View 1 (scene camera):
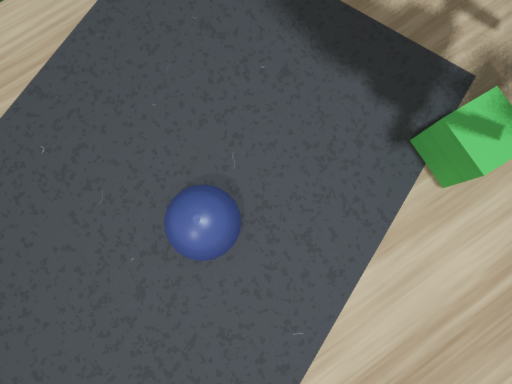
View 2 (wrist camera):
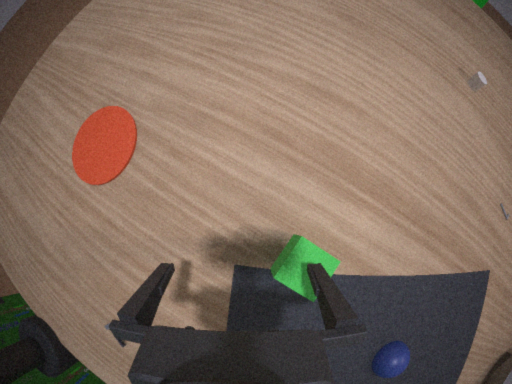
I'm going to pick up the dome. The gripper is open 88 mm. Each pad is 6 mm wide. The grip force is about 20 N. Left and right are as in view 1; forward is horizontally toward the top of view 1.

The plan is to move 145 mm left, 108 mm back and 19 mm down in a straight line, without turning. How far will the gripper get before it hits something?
All the way
